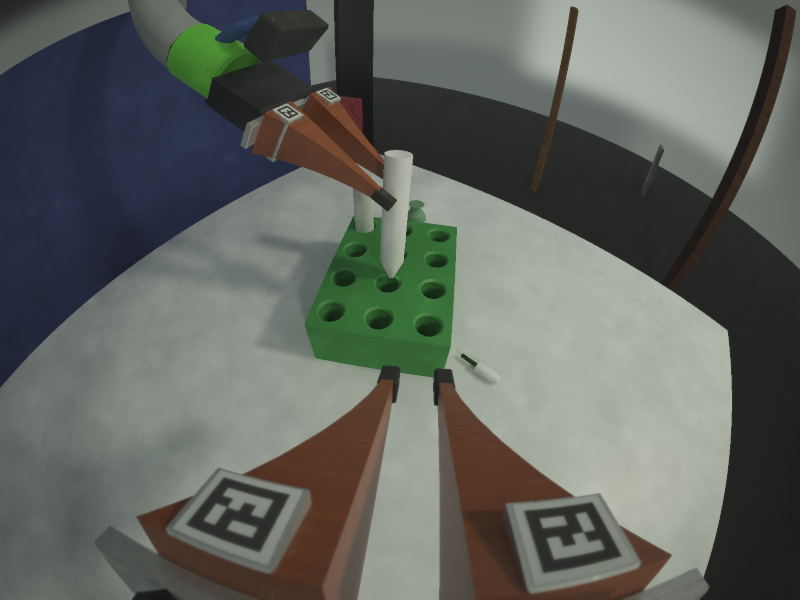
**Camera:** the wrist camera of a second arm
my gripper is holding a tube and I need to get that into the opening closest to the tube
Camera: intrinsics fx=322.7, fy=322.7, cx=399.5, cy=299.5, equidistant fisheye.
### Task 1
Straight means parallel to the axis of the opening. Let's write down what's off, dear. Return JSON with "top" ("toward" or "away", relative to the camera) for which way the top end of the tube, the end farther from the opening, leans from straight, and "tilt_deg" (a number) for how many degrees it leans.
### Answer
{"top": "away", "tilt_deg": 6}
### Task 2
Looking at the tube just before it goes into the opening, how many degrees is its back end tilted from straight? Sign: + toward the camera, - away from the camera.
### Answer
-6°
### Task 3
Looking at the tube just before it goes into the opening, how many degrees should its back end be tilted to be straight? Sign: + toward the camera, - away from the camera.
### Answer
+6°
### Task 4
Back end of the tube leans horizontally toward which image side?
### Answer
Right
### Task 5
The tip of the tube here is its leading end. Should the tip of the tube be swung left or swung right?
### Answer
It should be swung right.
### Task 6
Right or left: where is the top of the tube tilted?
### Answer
right
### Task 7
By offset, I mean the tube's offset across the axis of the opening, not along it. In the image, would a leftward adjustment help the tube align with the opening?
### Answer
Yes
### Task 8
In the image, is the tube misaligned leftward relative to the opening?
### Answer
No
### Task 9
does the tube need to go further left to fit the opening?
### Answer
yes
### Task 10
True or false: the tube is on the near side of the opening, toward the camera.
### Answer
False
